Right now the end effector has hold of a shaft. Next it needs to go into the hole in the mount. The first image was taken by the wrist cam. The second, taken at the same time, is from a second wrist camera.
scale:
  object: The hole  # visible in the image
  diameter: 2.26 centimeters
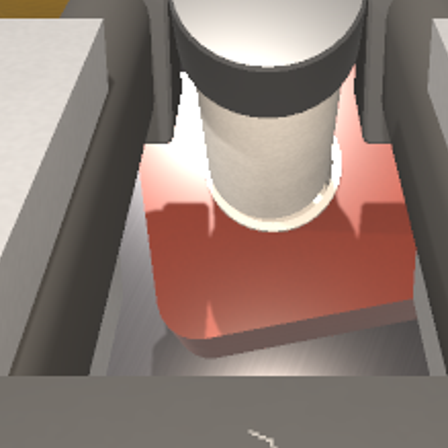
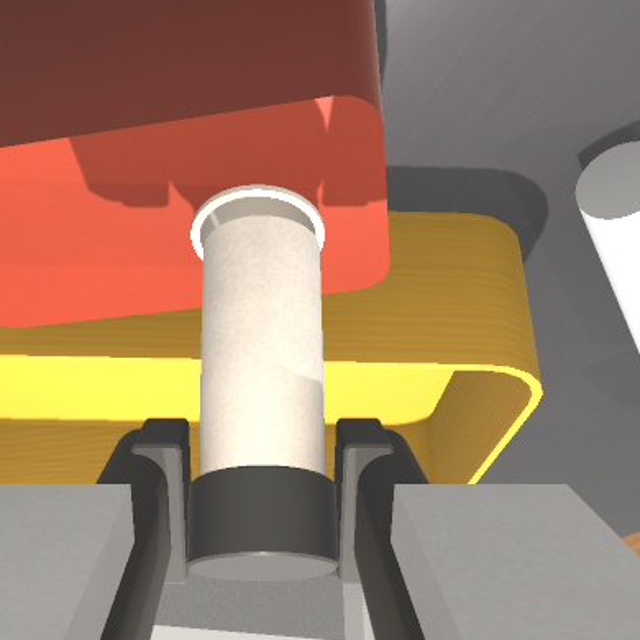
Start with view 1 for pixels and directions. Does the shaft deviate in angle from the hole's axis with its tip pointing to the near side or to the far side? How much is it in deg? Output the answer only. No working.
6° to the near side
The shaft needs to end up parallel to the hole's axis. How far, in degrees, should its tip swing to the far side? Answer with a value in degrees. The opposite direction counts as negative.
6
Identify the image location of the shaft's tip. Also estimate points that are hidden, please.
(269, 159)
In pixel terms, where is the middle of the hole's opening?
(272, 162)
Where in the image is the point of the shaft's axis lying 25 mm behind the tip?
(268, 101)
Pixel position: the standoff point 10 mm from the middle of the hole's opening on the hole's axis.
(273, 146)
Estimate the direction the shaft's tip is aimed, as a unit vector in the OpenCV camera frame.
[0.00, 0.49, 0.87]
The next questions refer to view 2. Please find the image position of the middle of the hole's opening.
(257, 238)
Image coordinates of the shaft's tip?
(261, 251)
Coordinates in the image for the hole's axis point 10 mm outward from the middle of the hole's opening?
(257, 281)
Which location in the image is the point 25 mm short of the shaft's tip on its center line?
(261, 371)
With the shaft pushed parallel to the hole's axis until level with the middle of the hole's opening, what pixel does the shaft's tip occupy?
(261, 236)
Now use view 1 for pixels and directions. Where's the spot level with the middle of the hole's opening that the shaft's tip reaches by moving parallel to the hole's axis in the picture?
(269, 164)
